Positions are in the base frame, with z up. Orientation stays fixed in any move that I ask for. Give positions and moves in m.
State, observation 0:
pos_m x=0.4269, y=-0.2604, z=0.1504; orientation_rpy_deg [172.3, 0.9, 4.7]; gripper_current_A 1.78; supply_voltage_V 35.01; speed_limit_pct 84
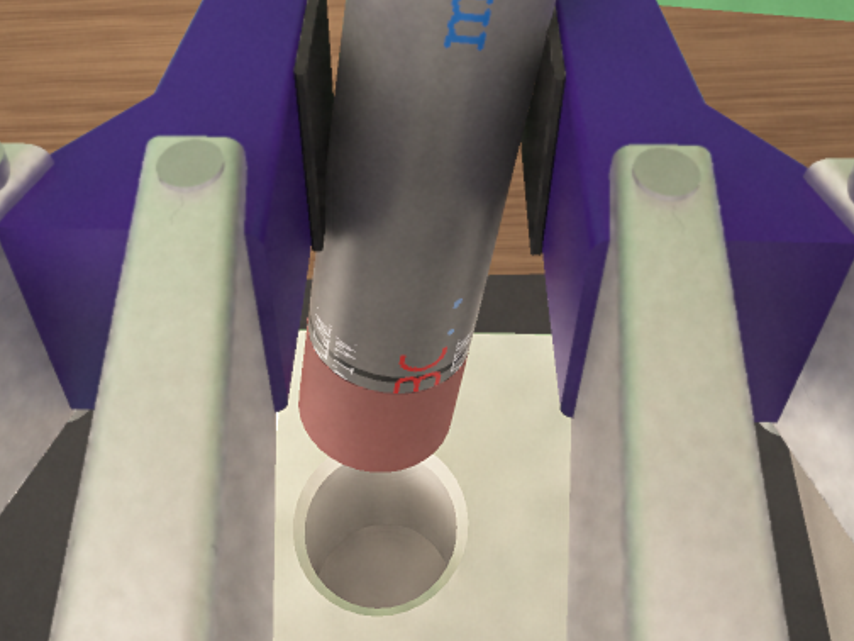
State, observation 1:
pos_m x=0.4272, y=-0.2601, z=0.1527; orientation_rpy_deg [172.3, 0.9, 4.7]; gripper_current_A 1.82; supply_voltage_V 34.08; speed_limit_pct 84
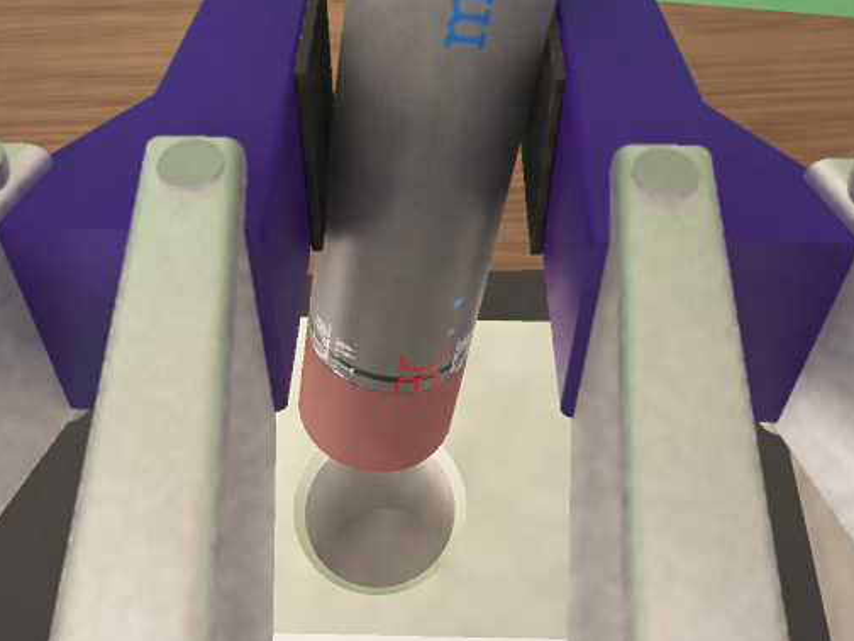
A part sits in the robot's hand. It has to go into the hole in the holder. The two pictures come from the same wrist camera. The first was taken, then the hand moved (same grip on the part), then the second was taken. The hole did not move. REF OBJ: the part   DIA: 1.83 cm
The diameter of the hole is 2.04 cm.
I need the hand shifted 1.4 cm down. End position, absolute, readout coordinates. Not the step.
x=0.4272, y=-0.2601, z=0.1387

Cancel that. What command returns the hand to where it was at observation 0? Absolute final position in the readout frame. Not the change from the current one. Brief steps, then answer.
Now at x=0.4272, y=-0.2601, z=0.1527
Move by x=-0.0003, y=-0.0003, z=-0.0023
x: 0.4272 - 0.0003 = 0.4269
y: -0.2601 - 0.0003 = -0.2604
z: 0.1527 - 0.0023 = 0.1504
=> x=0.4269, y=-0.2604, z=0.1504
